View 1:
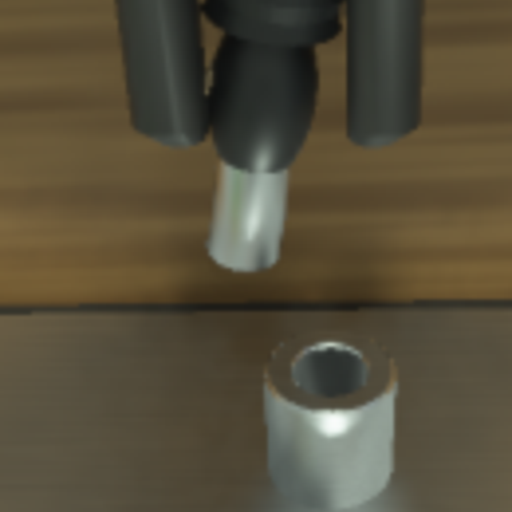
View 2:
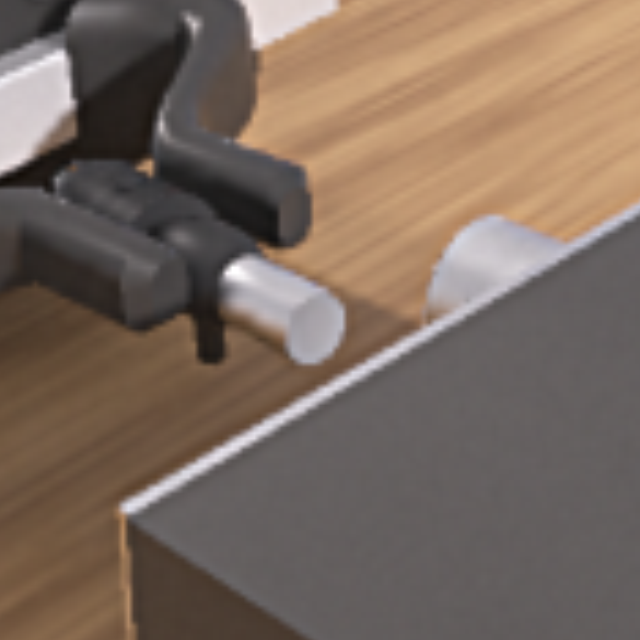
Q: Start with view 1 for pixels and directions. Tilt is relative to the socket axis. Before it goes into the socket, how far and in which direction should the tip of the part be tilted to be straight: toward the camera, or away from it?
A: 5° away from the camera
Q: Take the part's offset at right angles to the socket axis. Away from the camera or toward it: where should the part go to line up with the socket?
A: Toward it
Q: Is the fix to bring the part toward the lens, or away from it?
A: Toward the lens, 6 mm.
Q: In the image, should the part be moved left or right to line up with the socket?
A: Right
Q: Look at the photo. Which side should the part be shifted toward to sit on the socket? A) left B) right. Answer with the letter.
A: B
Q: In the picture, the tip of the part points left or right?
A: left
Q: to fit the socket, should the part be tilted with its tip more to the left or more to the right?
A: right
